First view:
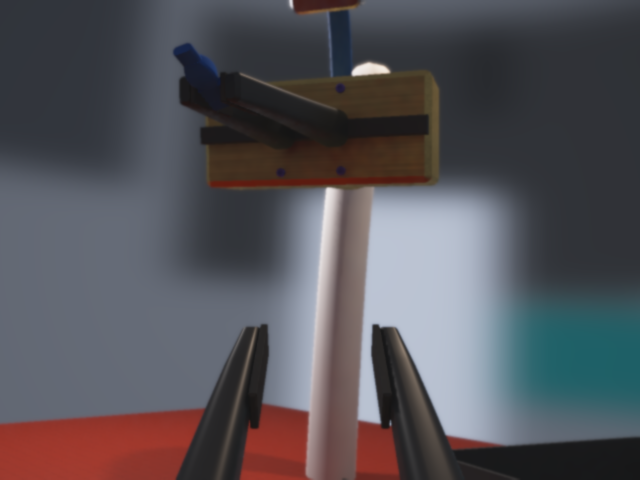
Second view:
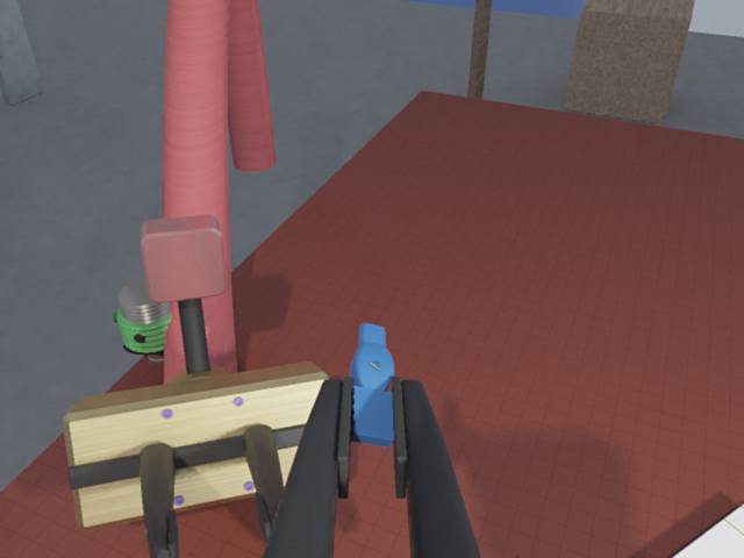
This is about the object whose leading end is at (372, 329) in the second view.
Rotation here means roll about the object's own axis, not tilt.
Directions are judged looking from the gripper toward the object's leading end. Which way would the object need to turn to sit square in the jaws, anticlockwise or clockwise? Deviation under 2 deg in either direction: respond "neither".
anticlockwise
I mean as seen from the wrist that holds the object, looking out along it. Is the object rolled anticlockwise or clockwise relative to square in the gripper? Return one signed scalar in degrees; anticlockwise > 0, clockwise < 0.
-17
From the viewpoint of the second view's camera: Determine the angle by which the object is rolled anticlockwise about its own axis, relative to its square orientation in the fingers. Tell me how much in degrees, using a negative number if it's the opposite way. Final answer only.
-17
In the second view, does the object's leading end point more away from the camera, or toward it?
away
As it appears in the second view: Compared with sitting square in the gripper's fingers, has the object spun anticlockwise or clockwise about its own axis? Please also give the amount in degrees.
clockwise, 17 deg
